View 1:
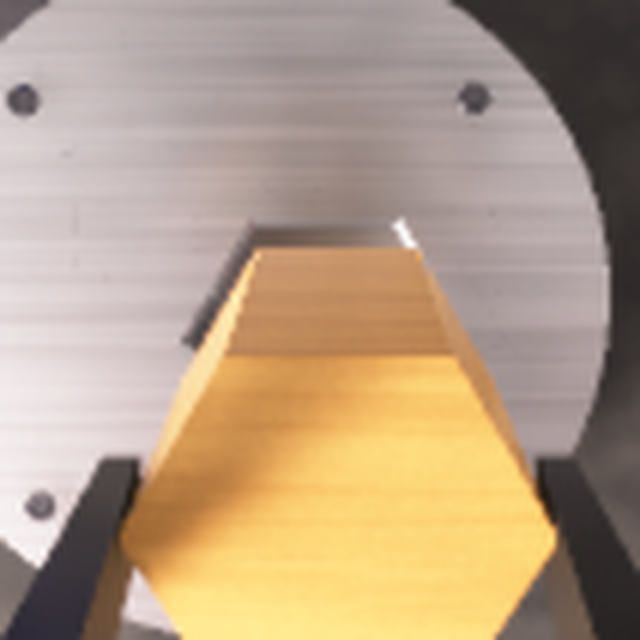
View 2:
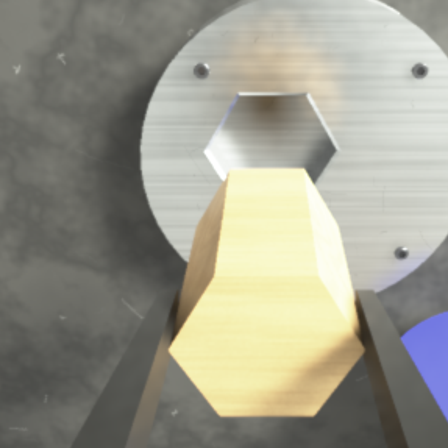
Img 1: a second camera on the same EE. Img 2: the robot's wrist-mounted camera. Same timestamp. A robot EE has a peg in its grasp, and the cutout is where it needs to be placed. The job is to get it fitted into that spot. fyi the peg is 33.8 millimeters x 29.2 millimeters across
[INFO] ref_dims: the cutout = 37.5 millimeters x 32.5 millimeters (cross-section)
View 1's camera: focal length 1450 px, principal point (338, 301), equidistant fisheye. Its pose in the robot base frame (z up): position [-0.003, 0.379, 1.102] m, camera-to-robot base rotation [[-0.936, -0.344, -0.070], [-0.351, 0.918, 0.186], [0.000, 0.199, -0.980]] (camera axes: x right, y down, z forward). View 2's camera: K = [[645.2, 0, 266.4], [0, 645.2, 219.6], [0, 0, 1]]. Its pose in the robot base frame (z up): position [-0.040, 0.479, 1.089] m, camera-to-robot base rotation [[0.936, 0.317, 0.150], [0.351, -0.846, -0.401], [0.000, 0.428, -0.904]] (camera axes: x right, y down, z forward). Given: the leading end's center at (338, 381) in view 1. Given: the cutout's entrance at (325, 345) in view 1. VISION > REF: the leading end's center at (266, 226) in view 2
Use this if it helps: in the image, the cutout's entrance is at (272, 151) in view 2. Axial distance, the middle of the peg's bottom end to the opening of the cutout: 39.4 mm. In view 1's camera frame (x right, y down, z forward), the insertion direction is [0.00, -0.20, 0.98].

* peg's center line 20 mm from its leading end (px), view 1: (338, 434)
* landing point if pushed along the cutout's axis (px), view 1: (338, 307)

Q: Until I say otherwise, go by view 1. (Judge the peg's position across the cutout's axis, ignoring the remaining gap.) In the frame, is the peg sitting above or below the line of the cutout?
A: Above
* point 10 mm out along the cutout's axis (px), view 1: (324, 363)
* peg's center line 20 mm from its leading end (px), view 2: (266, 267)
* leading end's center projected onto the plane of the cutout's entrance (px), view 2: (266, 168)
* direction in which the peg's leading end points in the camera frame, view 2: [0.00, -0.43, 0.90]
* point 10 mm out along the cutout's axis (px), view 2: (273, 163)

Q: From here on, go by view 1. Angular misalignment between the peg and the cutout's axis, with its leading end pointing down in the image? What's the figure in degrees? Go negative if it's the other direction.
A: 0

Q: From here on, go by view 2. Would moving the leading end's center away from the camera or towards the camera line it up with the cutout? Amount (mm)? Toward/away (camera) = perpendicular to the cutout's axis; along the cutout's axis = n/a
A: 5.2 mm towards

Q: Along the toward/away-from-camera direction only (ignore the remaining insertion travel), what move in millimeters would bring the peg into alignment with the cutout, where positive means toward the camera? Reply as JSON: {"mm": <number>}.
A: {"mm": 5.2}
